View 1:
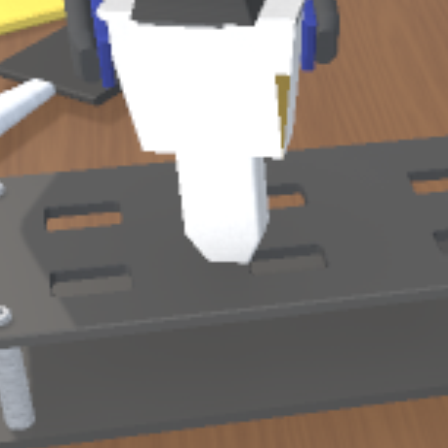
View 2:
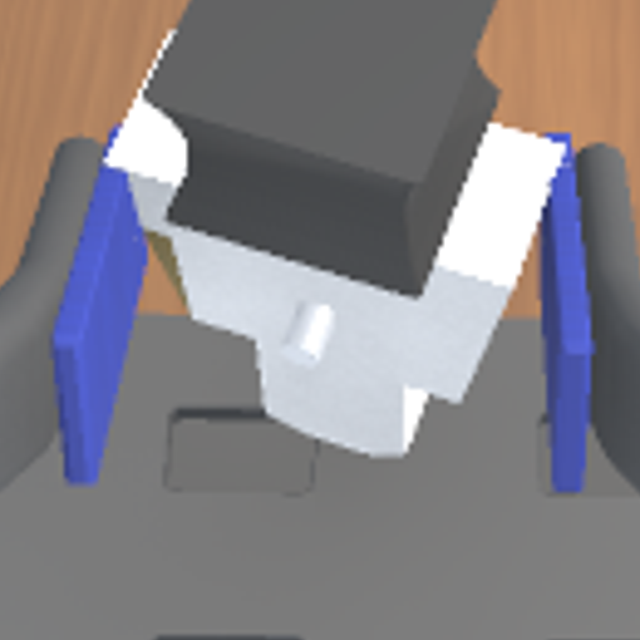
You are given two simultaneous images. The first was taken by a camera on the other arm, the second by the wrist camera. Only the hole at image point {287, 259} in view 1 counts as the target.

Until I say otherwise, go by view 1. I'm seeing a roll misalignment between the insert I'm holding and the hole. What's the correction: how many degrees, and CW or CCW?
18° CCW

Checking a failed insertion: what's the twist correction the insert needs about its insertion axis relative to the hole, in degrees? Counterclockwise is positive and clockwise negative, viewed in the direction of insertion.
18°

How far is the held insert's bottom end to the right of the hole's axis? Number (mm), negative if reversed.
-9.7

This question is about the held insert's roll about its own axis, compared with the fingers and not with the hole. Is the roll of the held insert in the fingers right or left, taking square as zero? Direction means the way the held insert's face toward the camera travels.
left

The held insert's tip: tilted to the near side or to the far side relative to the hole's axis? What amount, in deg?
1 degree to the near side

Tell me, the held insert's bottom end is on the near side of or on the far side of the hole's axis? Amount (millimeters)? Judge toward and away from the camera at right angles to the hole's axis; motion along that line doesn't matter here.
2.3 mm to the near side

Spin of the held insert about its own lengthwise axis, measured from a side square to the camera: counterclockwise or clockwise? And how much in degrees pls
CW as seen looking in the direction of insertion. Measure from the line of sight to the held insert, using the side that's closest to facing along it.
14 degrees clockwise
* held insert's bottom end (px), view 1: (230,255)
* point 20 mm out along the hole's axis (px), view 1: (280,157)
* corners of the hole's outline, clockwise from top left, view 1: (246,250), (320,242), (328,267), (252,275)
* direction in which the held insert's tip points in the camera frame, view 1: [-0.02, 0.76, 0.65]
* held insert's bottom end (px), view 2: (349,424)
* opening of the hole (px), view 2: (240,449)
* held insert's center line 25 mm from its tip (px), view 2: (343,292)
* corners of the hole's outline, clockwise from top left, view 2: (170,407), (316,409), (312,491), (163,489)
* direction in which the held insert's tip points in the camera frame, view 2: [-0.02, 0.52, 0.86]
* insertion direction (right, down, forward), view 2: [-0.01, 0.54, 0.84]
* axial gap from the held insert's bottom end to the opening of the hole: 2.8 mm
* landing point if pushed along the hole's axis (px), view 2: (350,437)
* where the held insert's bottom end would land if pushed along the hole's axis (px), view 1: (231,269)
